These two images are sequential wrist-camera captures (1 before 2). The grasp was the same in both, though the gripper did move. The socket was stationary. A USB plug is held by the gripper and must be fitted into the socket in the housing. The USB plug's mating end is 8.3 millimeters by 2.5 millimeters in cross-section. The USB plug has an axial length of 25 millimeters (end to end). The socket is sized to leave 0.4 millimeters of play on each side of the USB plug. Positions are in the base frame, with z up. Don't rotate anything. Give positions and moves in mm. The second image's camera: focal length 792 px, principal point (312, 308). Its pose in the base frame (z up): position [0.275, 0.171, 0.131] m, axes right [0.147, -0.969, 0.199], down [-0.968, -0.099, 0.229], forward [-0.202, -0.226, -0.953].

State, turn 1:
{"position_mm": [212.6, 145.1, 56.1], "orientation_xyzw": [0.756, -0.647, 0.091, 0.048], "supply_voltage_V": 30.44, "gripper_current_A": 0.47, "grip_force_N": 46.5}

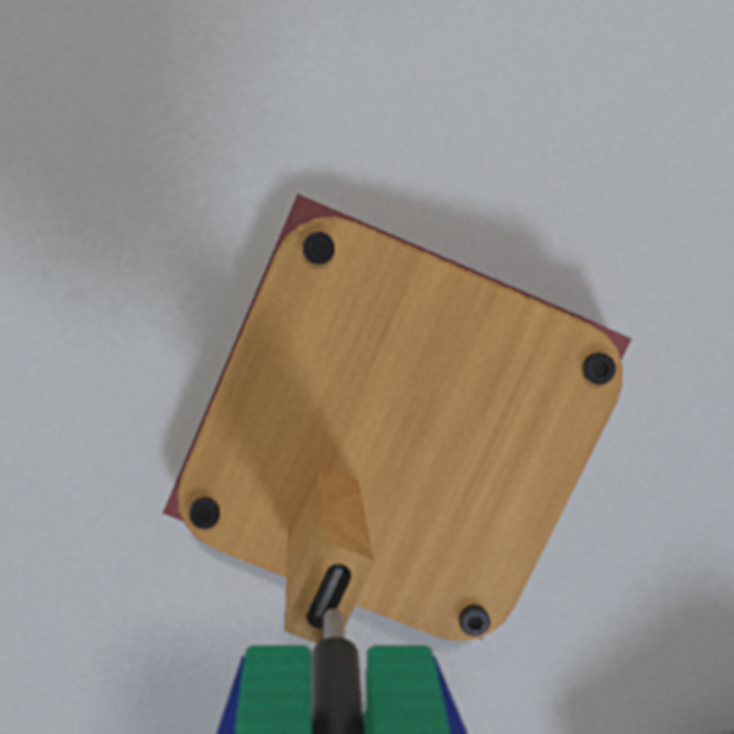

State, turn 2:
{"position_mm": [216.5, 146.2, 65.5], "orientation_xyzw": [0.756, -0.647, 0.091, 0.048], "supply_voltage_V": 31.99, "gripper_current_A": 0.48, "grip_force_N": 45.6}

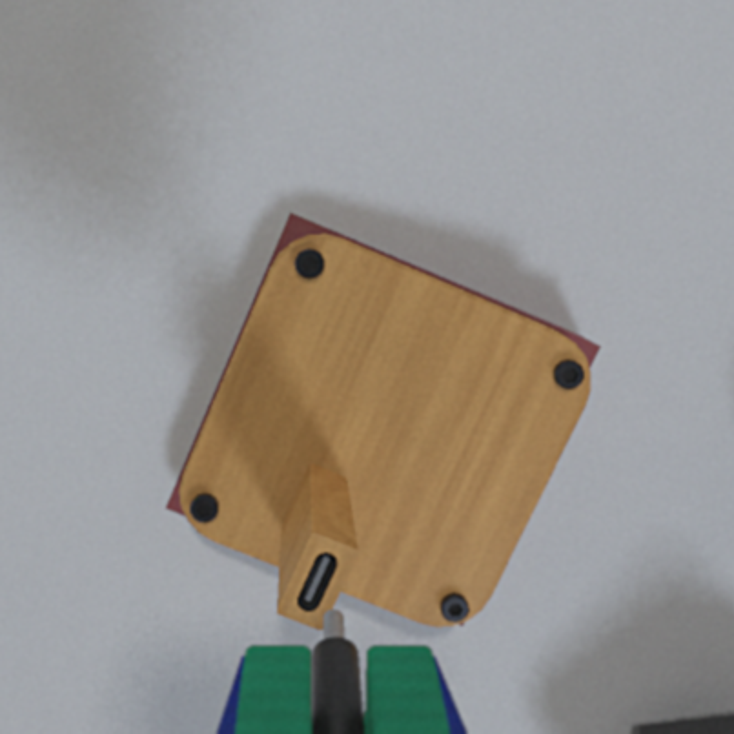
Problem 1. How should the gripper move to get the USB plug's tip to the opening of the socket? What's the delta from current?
[0.0, -0.5, -12.0]

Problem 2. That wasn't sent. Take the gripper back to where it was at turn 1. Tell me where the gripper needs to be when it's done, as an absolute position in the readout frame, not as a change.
[212.6, 145.1, 56.1]
